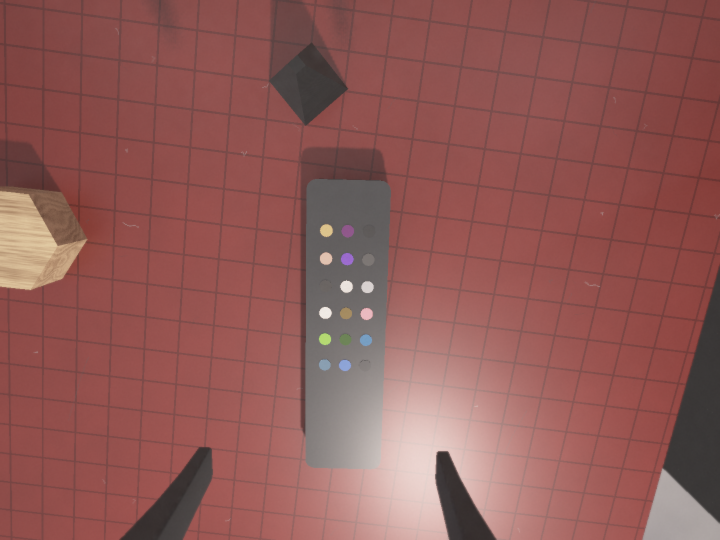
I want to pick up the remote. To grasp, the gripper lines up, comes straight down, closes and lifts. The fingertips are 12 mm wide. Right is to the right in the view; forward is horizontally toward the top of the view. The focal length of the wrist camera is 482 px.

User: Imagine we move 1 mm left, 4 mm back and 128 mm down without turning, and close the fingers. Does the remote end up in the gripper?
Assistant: No

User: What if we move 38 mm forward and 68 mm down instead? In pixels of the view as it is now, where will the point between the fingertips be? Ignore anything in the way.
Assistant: (334, 291)

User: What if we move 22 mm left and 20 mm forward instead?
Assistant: (248, 404)

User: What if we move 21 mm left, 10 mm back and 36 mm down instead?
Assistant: (275, 430)

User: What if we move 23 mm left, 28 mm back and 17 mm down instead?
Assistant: (263, 506)

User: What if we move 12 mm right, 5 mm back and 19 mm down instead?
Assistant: (361, 445)

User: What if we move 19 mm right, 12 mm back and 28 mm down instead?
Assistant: (380, 447)

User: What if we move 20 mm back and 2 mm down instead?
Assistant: (325, 515)
